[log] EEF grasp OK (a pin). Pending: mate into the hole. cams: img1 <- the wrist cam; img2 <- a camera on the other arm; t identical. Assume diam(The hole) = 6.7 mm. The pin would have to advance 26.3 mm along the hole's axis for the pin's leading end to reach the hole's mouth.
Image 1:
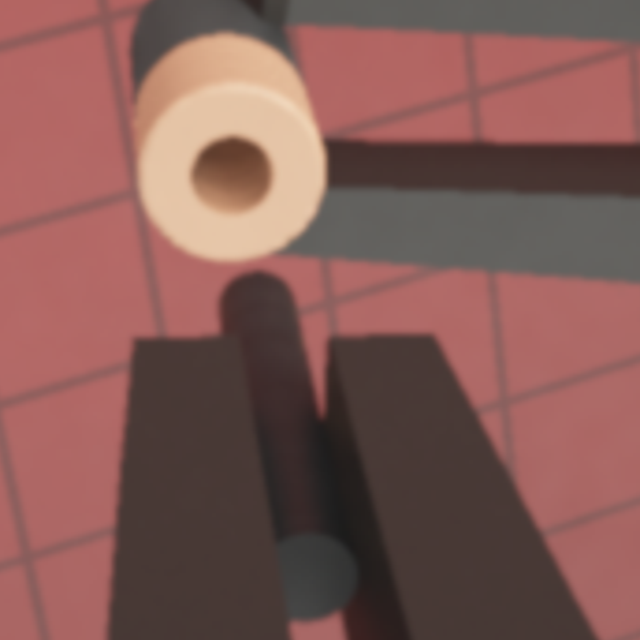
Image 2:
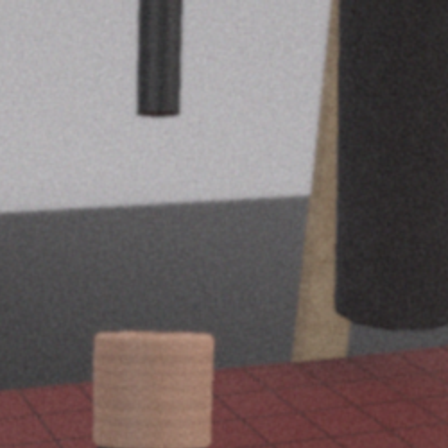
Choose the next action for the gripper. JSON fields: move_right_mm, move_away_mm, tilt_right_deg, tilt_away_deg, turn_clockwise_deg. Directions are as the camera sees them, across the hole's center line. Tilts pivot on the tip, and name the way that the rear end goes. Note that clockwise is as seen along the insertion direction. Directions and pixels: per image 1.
{"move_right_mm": 0.0, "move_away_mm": 0.0, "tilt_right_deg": 0, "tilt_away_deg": 0, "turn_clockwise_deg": 0}
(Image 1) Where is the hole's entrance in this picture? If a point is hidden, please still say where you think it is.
[232, 175]
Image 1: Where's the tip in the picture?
[256, 306]
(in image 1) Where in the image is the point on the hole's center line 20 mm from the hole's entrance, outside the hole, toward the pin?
[250, 272]
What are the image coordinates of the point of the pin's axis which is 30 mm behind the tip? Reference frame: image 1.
[295, 515]
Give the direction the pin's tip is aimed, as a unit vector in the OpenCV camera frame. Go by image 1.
[-0.05, -0.39, 0.92]
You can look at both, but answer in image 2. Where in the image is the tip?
[158, 114]
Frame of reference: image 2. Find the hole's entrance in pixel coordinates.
[153, 334]
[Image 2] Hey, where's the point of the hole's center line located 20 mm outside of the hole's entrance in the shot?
[157, 168]
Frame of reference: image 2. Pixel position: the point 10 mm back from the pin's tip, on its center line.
[160, 27]
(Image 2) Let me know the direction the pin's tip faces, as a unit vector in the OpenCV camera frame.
[-0.01, 0.99, 0.16]
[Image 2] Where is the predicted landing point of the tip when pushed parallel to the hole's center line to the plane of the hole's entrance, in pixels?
[153, 334]
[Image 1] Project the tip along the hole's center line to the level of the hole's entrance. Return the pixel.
[232, 175]
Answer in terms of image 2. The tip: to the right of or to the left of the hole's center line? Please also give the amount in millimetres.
0.0 mm
